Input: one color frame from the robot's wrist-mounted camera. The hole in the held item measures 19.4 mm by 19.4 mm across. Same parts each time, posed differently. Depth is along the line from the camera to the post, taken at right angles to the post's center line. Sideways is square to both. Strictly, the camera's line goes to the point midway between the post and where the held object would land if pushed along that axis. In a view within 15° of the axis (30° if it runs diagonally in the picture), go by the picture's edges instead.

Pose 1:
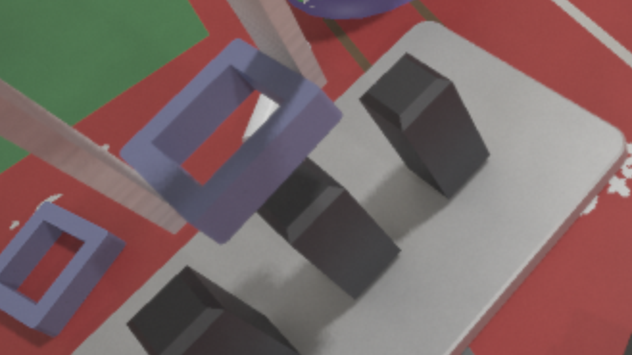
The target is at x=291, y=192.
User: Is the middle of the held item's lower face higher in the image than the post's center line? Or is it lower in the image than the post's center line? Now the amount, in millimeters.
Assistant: 0.0 mm
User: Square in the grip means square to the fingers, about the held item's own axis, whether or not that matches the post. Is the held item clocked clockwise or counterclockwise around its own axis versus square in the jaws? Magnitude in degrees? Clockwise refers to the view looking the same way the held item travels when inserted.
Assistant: 0.1 degrees clockwise
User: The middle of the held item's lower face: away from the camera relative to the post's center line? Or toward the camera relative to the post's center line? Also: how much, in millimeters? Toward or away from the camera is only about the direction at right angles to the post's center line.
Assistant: 3.1 mm toward
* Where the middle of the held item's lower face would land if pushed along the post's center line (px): x=300, y=200
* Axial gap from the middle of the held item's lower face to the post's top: 21.3 mm

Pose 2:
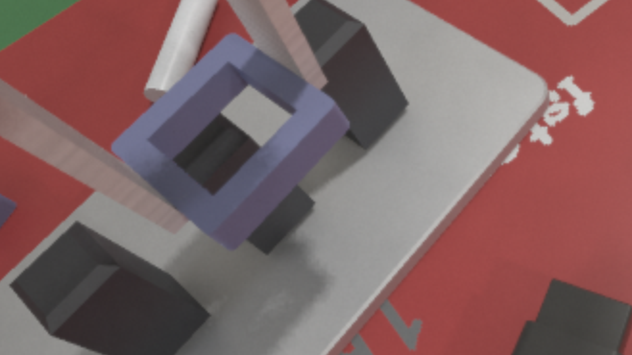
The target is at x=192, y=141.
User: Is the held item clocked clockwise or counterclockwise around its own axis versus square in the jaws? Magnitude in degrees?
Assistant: 0.8 degrees counterclockwise
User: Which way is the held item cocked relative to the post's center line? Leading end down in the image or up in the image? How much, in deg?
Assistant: 0.0 degrees
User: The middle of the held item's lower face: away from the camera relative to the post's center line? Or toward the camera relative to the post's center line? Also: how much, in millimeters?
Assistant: 14.1 mm toward
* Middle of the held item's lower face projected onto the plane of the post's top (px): x=256, y=159
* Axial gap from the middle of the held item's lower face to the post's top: 5.0 mm

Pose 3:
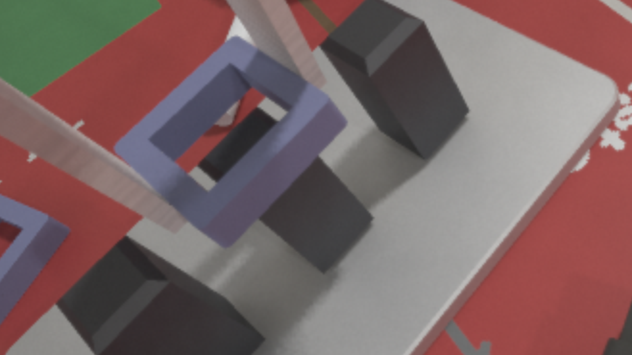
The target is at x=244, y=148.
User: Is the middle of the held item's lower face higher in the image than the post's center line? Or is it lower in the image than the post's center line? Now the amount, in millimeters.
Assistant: 0.0 mm
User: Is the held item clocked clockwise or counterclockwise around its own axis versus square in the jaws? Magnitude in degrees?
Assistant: 0.0 degrees
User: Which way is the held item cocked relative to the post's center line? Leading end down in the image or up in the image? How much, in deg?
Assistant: 0.0 degrees
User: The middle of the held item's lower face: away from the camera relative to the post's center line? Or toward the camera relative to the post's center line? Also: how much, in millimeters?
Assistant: 0.0 mm
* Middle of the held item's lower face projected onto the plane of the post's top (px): x=244, y=148
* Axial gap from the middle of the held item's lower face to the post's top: 0.5 mm

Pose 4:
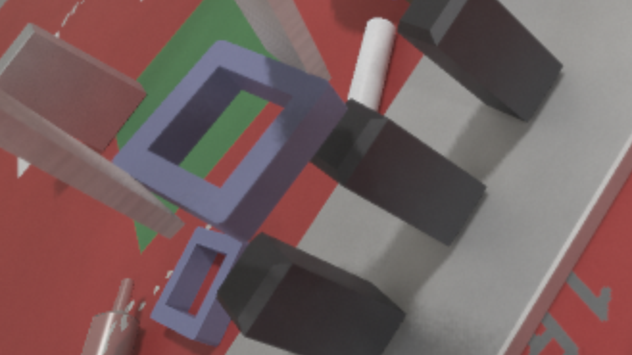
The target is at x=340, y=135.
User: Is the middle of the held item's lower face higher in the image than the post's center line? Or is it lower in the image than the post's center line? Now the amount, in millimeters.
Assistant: 10.7 mm lower
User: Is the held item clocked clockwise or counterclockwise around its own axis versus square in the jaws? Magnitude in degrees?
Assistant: 9.4 degrees counterclockwise
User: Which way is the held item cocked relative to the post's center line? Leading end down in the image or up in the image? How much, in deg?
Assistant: 11.9 degrees down
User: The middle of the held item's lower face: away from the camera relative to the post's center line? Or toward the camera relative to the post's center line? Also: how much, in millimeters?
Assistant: 1.2 mm away
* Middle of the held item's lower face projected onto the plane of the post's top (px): x=307, y=181
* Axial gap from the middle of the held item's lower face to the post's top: 15.0 mm
